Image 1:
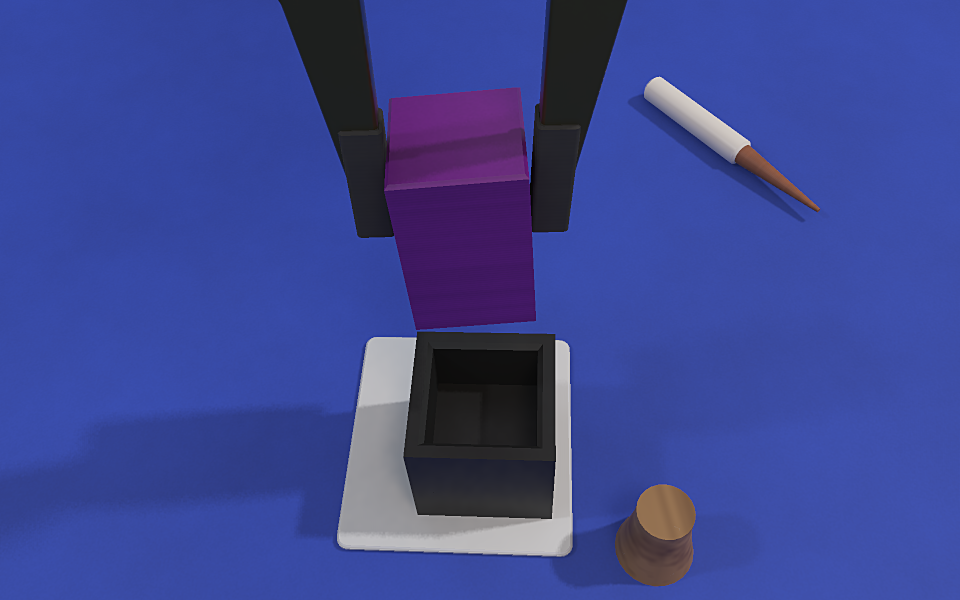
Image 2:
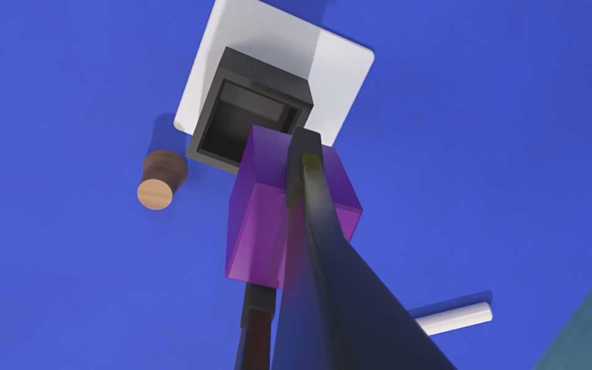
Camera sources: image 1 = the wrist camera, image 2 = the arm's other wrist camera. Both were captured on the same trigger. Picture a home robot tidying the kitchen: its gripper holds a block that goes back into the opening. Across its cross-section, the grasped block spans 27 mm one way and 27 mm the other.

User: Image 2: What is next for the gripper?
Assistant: Tilt the block's back end 3° to the left, pivoting on its leading end. Roll it 5° clockwise, as seen from its back end. Shift the block 12 mm to the left and 3 mm nearer to the camera. Then slide it straight in.
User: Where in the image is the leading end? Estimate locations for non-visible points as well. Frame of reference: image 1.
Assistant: [474, 281]
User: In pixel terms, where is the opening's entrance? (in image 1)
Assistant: [482, 392]
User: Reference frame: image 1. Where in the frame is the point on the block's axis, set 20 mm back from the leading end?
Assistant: [466, 222]
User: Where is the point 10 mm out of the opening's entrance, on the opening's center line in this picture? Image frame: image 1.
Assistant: [481, 371]
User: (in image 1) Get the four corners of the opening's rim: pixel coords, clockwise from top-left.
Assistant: [432, 345], [537, 347], [536, 443], [423, 440]
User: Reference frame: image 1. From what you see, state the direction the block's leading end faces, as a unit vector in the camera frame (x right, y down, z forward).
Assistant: [0.08, 0.62, 0.78]
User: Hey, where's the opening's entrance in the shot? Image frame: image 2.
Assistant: [248, 131]
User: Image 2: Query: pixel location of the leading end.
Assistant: [281, 173]
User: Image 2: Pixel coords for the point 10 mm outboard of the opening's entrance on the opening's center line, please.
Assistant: [247, 140]
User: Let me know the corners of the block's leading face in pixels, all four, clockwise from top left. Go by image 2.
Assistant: [254, 126], [331, 148], [305, 216], [232, 198]
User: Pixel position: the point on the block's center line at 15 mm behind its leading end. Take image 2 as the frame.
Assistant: [284, 193]
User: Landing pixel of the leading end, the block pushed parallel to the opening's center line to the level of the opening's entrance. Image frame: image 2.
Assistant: [279, 139]
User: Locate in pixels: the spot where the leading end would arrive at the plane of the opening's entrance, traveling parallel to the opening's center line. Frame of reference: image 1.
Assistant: [479, 352]
